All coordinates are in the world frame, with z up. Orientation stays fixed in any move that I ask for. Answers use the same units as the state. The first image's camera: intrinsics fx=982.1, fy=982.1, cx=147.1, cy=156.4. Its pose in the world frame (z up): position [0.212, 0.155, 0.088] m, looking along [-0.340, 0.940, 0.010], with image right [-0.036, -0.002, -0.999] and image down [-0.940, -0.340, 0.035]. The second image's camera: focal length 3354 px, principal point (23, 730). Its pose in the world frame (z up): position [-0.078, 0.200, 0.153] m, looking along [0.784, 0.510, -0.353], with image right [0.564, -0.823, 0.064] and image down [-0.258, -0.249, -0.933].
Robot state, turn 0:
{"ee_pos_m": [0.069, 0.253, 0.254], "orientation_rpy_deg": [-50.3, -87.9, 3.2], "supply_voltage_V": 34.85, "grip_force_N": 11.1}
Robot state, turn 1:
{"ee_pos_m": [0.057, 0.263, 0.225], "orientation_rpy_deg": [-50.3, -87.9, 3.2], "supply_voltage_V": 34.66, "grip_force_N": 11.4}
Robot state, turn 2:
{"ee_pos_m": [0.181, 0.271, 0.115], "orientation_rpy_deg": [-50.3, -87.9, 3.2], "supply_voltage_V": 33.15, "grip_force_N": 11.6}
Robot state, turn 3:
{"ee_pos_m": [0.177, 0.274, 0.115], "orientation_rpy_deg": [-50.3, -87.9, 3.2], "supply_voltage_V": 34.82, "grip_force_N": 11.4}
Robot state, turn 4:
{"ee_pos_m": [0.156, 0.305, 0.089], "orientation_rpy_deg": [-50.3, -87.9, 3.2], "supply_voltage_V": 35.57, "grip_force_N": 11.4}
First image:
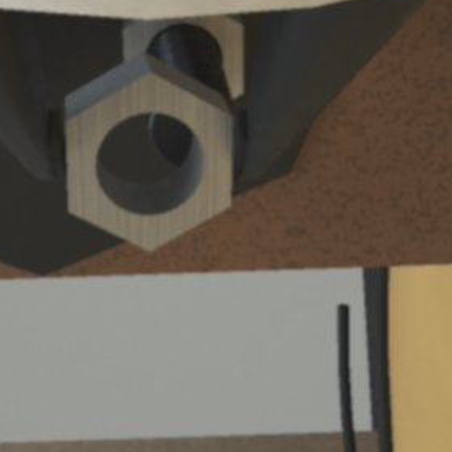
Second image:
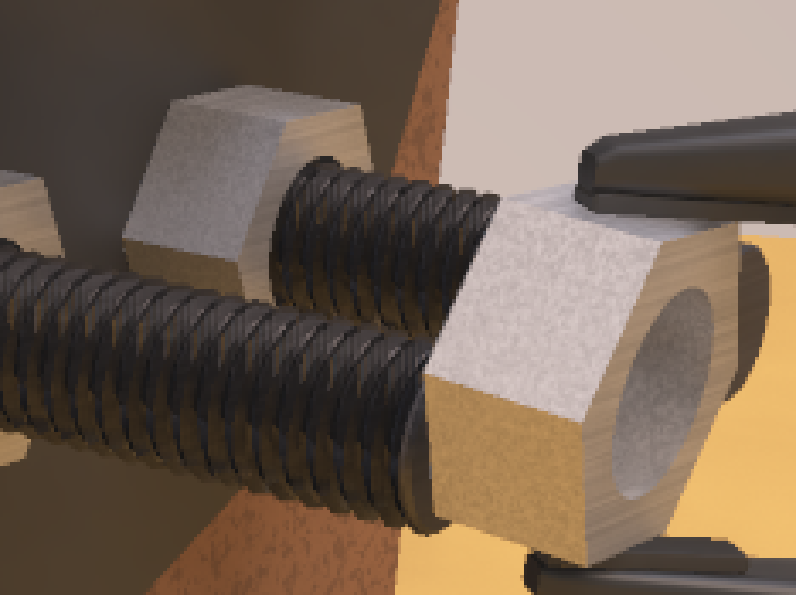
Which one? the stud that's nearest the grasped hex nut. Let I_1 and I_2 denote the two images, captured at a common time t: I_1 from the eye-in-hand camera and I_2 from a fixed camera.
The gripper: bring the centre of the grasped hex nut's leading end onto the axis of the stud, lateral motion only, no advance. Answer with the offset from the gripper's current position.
[0.000, 0.000, -0.009]
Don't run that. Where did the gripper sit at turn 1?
[0.057, 0.263, 0.225]
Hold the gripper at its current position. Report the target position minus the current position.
[0.000, 0.000, 0.000]
